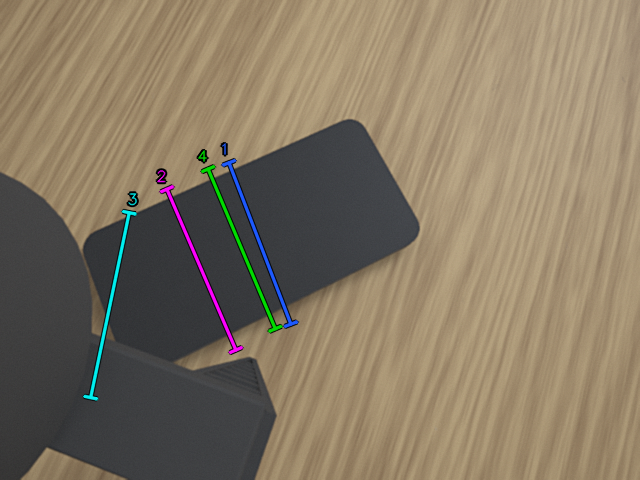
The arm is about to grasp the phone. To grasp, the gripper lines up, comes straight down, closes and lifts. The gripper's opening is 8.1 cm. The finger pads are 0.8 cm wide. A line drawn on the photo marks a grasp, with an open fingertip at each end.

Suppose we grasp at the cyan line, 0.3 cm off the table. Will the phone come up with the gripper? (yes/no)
no
